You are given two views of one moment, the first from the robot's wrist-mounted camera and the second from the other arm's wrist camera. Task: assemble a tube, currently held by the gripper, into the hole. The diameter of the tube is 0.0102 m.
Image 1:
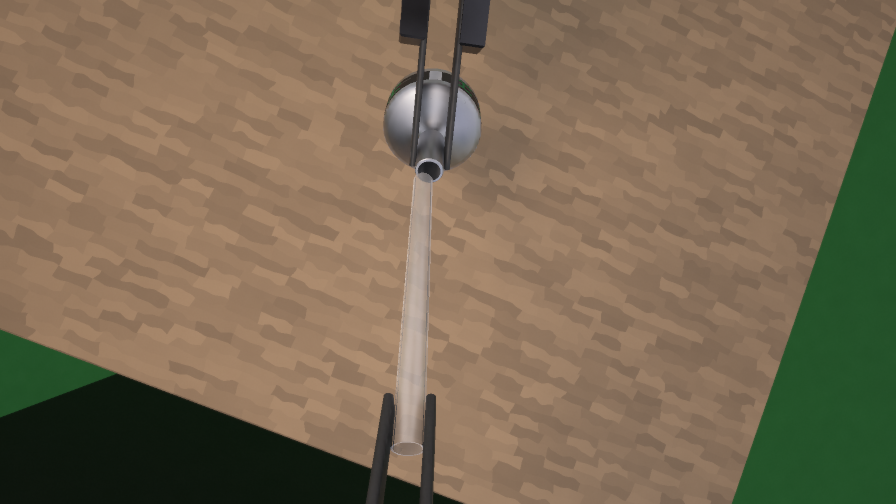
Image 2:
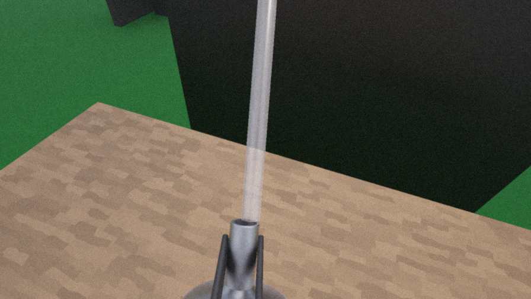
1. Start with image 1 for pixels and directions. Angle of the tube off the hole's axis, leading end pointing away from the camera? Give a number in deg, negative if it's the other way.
+1

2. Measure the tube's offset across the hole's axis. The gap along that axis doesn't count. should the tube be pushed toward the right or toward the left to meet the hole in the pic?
toward the right

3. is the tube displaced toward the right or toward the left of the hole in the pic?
toward the left

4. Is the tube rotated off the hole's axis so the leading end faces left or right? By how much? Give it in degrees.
Left, 1°

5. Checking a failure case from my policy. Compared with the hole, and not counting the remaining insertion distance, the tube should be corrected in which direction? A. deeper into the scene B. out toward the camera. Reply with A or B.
B

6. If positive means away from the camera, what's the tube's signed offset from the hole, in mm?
+6.1 mm
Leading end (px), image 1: (423, 180)
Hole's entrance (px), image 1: (429, 171)
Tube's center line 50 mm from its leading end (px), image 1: (419, 243)
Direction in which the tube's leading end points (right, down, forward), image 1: [0.00, -0.68, 0.73]
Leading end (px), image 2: (250, 219)
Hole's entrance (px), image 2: (245, 222)
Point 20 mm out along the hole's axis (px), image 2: (248, 183)
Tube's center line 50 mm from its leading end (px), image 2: (257, 126)
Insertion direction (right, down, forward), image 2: [-0.09, 1.00, -0.01]
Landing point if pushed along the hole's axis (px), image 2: (250, 219)
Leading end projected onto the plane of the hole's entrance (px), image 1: (423, 180)
